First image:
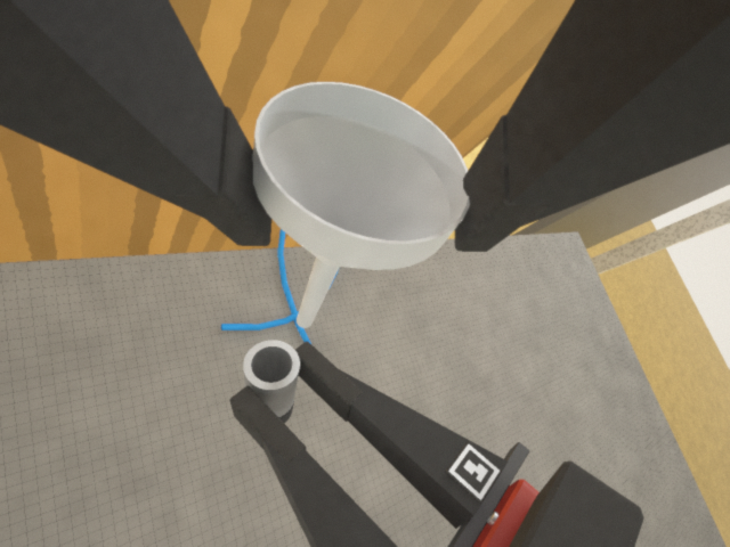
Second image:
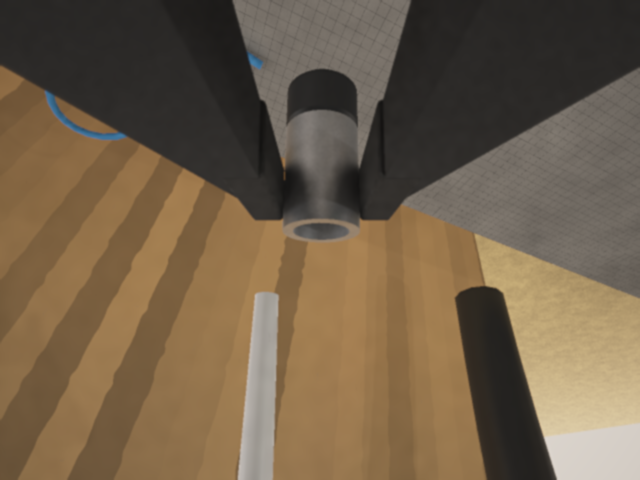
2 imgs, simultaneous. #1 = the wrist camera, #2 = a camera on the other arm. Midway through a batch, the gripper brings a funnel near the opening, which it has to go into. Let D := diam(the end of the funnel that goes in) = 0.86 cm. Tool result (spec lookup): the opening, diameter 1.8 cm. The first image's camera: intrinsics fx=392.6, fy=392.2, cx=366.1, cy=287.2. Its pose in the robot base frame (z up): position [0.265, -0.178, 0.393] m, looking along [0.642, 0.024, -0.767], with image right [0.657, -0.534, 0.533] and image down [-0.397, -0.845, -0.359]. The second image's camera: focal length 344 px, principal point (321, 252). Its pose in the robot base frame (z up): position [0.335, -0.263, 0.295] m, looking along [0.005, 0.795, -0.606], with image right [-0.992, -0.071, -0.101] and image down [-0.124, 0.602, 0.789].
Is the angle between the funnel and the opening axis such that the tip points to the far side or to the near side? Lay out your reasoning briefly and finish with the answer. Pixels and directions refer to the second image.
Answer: If it were straight, the funnel would be seen about 83° from end-on
It's seen about 75° from end-on
Its rear end leans 83 - 75 = 8° to the near side, so its tip points to the far side
=> far side
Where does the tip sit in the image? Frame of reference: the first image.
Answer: (304, 320)
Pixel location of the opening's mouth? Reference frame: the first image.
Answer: (272, 363)
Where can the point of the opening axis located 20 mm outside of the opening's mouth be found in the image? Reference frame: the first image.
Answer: (272, 341)
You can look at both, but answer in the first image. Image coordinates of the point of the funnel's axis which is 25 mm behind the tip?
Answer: (316, 291)
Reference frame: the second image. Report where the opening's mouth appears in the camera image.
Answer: (321, 231)
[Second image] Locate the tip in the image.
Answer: (266, 295)
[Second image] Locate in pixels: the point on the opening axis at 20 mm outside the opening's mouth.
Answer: (320, 294)
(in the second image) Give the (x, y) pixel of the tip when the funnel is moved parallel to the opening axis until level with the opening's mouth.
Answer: (269, 230)
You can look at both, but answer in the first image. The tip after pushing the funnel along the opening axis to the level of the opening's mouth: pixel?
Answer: (300, 344)
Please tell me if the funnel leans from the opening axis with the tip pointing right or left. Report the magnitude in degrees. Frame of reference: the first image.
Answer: left, 6 degrees
